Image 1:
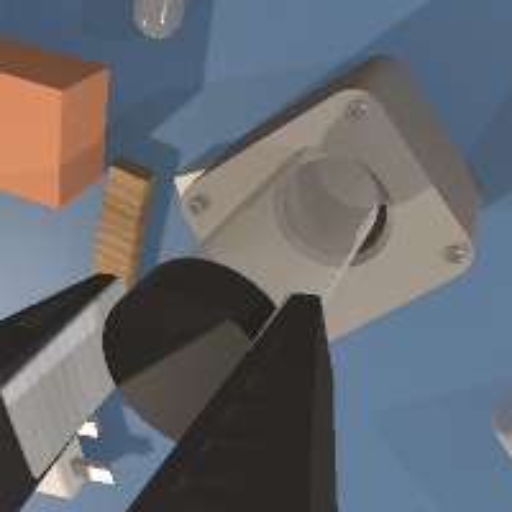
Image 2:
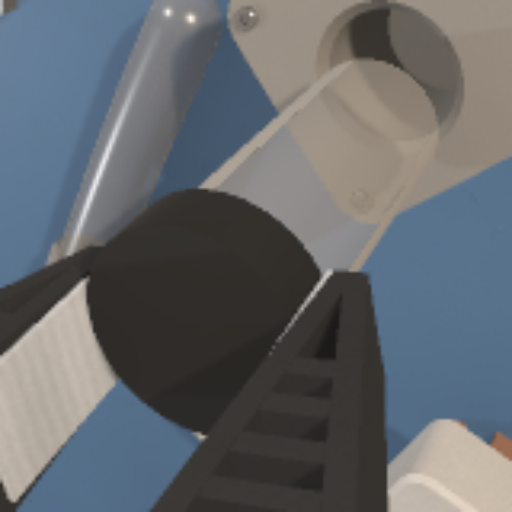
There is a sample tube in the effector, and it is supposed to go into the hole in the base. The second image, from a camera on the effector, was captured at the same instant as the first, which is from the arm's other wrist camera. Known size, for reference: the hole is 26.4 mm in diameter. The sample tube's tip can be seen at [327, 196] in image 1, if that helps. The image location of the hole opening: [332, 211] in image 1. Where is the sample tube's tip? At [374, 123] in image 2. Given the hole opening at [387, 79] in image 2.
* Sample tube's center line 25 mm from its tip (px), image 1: [290, 241]
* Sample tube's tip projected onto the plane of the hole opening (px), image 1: [333, 186]
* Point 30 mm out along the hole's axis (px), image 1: [300, 267]
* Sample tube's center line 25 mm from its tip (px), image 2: [327, 176]
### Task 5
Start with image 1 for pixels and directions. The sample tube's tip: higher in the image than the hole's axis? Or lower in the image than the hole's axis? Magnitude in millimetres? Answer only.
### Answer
6.6 mm higher
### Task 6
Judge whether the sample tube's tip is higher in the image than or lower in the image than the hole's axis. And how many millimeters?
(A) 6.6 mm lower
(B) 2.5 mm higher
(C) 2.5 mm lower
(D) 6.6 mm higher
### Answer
D
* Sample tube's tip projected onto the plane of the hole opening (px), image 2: [386, 112]
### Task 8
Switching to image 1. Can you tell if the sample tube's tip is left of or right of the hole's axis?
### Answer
Right
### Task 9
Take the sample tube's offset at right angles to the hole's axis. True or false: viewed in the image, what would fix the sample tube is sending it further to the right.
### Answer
False
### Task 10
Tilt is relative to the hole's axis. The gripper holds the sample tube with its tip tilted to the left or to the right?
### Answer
The tip is tilted to the right.
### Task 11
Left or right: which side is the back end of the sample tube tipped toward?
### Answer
Left
